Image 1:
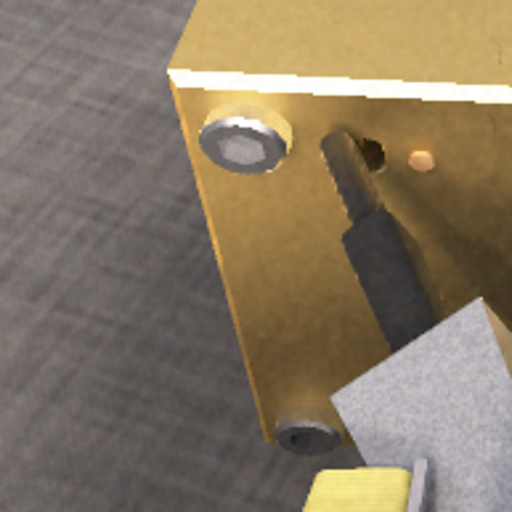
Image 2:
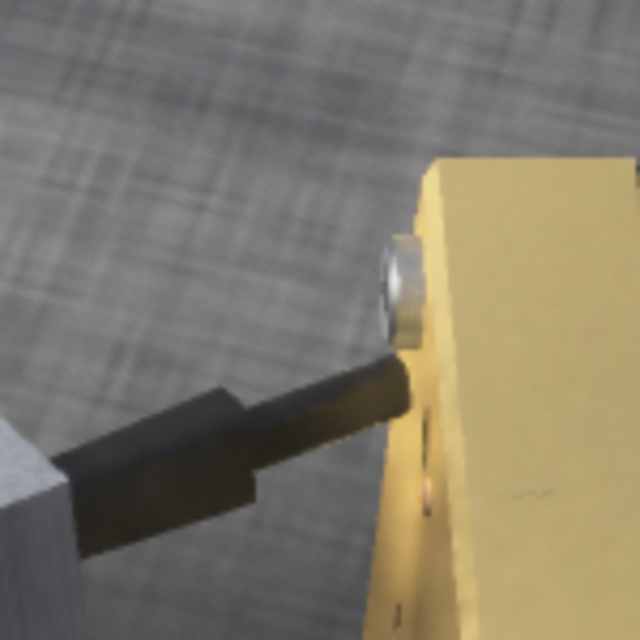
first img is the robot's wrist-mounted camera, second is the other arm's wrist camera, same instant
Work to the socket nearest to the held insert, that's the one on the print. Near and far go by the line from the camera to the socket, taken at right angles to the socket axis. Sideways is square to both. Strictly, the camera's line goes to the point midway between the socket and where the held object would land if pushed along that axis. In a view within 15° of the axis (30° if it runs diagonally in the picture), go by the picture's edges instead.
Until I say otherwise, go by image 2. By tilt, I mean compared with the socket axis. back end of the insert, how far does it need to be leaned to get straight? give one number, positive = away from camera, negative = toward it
+22°

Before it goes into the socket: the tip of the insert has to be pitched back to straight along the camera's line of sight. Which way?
Toward the lens

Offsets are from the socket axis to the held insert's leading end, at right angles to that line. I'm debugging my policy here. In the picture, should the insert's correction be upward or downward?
Downward

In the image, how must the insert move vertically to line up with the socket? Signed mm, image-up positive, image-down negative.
-3 mm

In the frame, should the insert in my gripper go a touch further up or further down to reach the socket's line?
down

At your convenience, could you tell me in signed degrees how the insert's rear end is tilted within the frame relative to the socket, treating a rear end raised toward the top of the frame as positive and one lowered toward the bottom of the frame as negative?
-19°

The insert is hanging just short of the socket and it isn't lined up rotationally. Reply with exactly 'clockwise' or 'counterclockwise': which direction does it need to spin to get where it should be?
clockwise

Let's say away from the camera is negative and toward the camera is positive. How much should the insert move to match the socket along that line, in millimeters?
-1 mm

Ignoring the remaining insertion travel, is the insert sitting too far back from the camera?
No.
